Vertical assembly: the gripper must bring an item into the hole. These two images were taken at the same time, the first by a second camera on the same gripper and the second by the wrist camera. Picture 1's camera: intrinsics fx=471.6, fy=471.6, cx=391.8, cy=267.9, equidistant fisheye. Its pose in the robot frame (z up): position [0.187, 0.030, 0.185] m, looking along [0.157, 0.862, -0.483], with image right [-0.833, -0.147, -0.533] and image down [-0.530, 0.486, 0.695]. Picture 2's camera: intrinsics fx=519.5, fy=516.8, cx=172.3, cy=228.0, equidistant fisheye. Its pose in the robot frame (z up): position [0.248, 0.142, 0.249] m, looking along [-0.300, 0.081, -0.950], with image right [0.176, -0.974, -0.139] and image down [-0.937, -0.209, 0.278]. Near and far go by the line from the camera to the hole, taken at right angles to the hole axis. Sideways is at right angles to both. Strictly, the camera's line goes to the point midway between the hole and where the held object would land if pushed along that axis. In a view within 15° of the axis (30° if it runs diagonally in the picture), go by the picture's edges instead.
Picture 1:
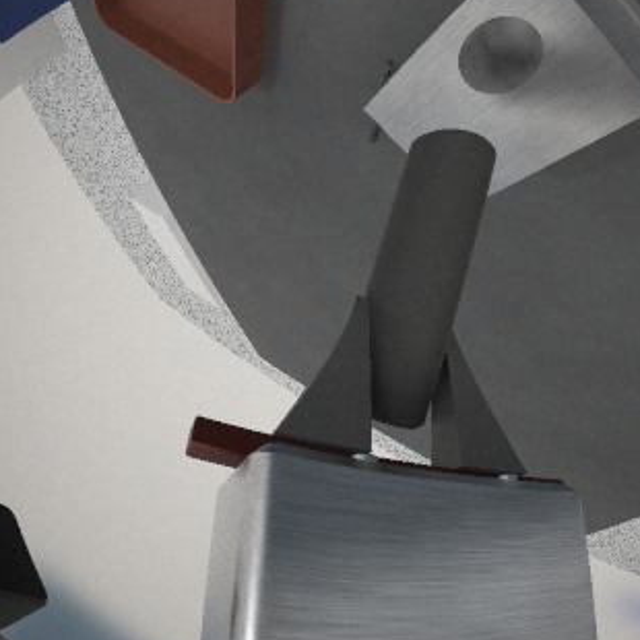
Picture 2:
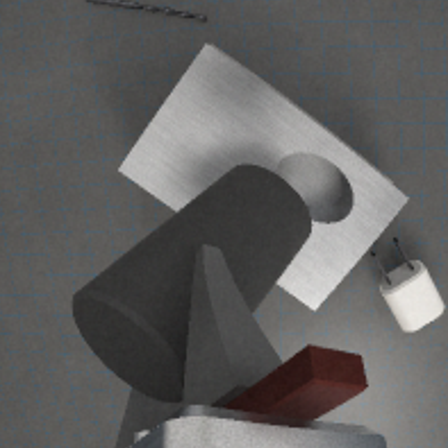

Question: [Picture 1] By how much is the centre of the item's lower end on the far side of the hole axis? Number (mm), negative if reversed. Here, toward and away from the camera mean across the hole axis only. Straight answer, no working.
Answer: 16.6
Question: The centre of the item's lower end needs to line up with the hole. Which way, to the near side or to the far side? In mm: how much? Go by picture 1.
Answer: near side, 16.6 mm
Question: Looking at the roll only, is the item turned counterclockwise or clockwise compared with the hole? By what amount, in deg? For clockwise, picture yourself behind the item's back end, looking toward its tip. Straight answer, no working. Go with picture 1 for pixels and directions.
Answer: 0 deg
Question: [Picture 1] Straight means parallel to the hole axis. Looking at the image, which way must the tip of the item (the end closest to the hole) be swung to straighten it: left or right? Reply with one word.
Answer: right
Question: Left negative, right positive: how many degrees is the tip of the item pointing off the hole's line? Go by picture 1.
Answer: -23°
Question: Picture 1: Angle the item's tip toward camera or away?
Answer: away
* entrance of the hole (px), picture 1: [498, 56]
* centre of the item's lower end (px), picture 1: [452, 150]
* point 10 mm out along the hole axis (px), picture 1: [486, 69]
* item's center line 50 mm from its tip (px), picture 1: [405, 315]
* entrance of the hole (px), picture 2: [315, 188]
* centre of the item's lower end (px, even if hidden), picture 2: [269, 204]
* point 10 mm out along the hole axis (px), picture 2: [318, 194]
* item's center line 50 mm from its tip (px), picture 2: [190, 285]
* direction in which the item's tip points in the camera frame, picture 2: [0.53, -0.44, 0.72]
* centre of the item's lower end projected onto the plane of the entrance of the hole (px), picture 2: [266, 186]
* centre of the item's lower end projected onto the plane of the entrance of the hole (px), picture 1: [491, 104]
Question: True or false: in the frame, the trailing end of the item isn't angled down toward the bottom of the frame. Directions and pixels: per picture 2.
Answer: False
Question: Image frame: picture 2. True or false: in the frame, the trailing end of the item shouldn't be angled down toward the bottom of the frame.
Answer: True
